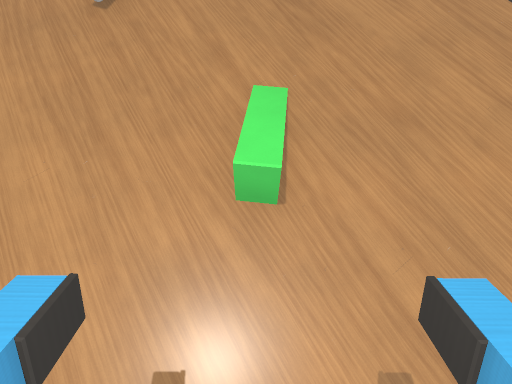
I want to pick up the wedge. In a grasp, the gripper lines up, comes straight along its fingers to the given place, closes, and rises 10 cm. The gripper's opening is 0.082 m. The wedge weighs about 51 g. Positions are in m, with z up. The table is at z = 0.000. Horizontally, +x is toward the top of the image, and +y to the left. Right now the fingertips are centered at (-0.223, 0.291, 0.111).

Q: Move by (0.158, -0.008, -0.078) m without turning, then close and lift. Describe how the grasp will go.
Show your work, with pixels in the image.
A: Open fingertips: (202, 78) and (329, 80)
Their height above the table: 0.034 m
Way in: clear.
Between the pads: nothing. They close 0.013 m to the side of it.
Answer: The fingers miss it, and close on air.

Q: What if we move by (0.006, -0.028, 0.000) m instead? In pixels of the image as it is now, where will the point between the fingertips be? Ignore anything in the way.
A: (365, 273)

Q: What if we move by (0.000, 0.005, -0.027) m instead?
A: (234, 319)
